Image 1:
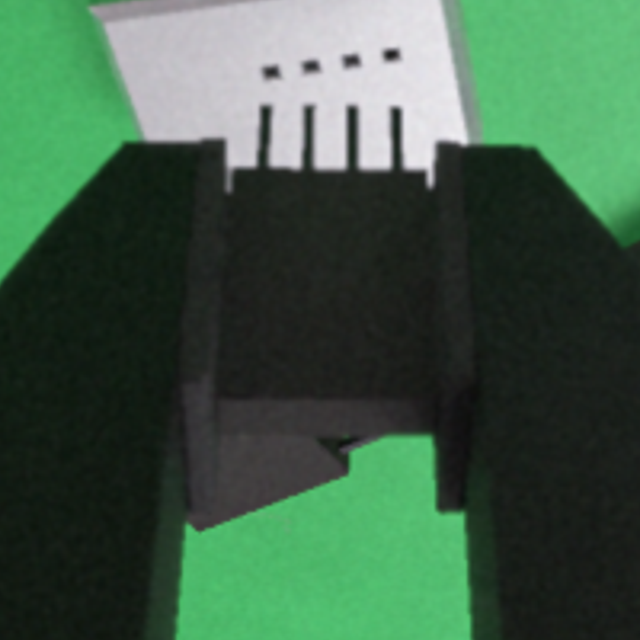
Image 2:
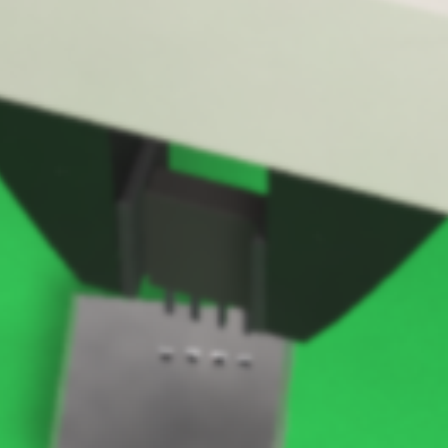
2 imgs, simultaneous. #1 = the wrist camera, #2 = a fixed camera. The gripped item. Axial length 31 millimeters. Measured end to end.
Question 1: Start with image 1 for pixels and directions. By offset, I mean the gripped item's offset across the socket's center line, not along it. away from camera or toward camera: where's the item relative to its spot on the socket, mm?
toward camera, 1 mm
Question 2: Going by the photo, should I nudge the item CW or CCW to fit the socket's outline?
Nudge it 12° CCW.
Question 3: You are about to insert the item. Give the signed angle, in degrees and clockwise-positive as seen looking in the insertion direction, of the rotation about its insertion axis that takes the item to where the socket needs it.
-12°
